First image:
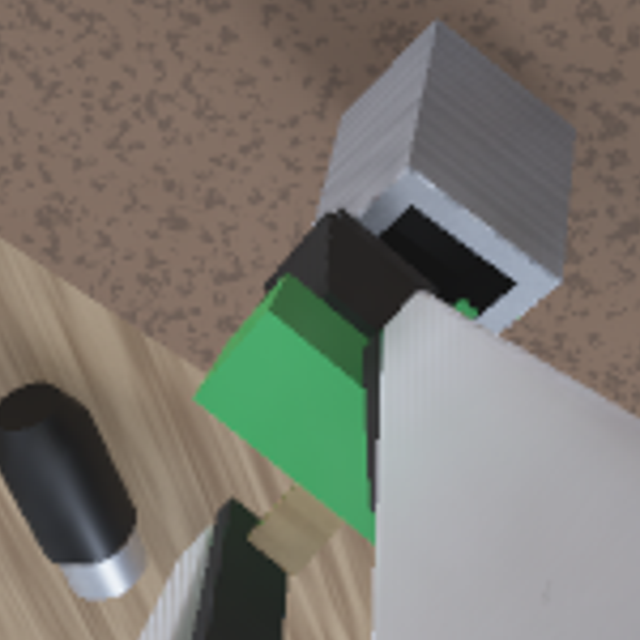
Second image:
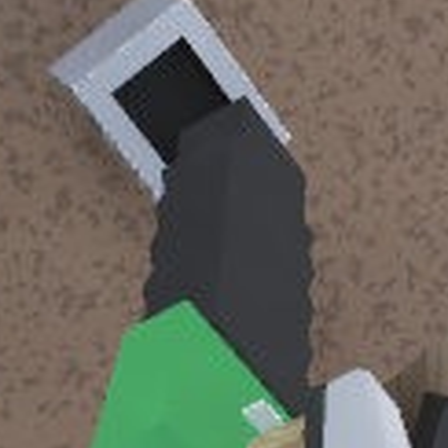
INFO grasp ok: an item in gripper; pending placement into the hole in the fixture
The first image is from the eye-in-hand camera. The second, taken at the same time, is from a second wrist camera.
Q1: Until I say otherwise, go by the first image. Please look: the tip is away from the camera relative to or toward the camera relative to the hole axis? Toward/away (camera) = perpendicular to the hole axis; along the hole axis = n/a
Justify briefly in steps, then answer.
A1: Tip at [359, 279], hole at [431, 274]
Gap along the axis ≈ 5.5 mm
Pushed straight in, it lands at [365, 252]
Its miss has a component of 9.4 px toward the camera
Scale that way ≈ 6.19 px/mm
Offset = 9.4 / 6.19 = 1.5 mm
Final answer: toward
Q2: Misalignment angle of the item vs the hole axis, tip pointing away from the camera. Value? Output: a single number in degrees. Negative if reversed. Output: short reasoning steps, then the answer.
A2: If it were straight, the item would be seen about 39° from end-on
It's seen about 12° from end-on
Its tail end leans 39 - 12 = 27° toward the camera, so its tip points away from the camera
Final answer: 27
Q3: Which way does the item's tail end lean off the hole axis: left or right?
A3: right
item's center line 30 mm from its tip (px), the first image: [362, 336]
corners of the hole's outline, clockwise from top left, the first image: [345, 265], [411, 204], [518, 283], [450, 340]
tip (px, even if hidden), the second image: [244, 151]
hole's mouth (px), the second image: [184, 114]
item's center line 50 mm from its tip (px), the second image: [225, 372]
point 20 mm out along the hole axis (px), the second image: [211, 130]
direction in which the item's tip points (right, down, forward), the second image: [-0.01, -0.68, 0.73]
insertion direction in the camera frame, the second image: [-0.28, -0.31, 0.91]
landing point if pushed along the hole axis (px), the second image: [236, 146]
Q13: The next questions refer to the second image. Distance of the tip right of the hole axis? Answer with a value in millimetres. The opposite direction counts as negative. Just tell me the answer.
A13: 7.5
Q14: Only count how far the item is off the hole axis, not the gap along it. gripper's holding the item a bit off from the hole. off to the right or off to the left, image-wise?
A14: to the right
